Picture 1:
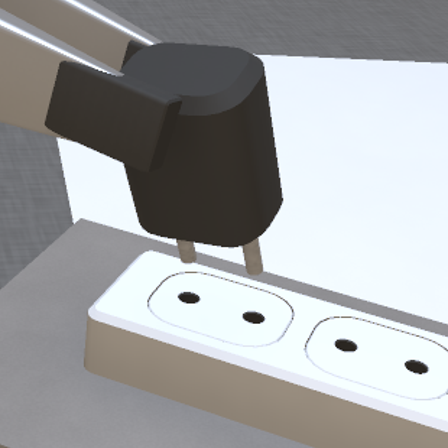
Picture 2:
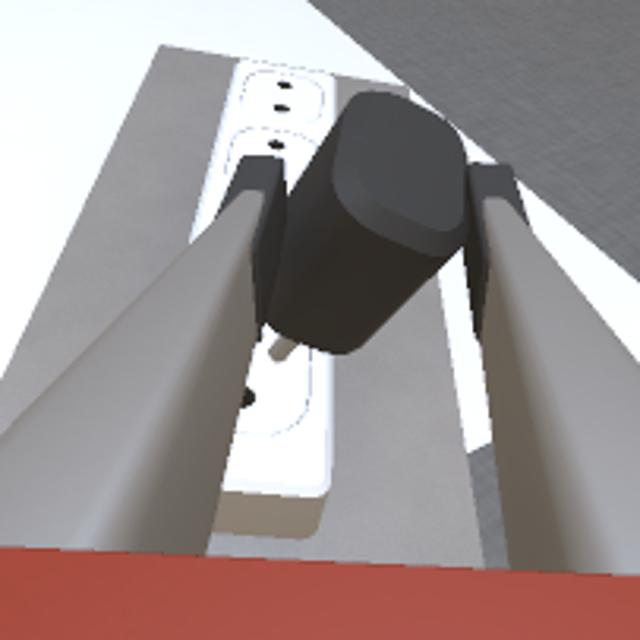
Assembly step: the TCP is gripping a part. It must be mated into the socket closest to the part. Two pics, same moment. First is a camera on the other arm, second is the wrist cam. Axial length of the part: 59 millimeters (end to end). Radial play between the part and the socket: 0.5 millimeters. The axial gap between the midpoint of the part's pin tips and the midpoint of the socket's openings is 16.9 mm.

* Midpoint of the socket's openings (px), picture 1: (221, 307)
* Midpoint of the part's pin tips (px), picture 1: (221, 265)
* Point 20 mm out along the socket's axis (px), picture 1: (231, 243)
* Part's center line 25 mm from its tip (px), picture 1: (206, 188)
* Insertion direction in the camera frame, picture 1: [-0.10, 0.83, 0.55]
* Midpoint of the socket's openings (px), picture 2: (246, 364)
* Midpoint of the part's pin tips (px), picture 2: (284, 319)
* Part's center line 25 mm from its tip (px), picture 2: (331, 260)
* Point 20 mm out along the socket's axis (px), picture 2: (255, 306)
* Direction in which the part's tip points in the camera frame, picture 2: [-0.46, 0.56, 0.69]
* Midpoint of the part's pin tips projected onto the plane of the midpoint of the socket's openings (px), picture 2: (275, 367)
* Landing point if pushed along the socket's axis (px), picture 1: (213, 319)
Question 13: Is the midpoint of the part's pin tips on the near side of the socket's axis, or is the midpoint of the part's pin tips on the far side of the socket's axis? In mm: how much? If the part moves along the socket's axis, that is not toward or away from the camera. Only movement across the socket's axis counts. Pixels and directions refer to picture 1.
7 mm to the near side
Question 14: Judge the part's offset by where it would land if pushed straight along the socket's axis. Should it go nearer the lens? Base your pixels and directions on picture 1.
No
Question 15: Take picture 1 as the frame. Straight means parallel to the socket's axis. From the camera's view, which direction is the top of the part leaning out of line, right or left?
Left
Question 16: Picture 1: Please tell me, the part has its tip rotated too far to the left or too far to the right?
Too far to the right.
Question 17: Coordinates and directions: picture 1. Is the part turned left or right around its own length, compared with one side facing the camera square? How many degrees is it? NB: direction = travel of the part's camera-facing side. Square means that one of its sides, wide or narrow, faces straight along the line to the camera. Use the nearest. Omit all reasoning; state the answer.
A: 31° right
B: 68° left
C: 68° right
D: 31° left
D
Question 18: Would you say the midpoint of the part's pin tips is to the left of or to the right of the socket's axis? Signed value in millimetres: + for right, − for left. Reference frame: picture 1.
-2
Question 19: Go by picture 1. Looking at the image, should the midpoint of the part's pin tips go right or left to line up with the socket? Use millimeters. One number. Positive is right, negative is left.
2
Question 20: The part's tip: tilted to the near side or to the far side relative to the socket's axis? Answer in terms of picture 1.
Far side
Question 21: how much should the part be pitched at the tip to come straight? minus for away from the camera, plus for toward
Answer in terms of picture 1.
+13°
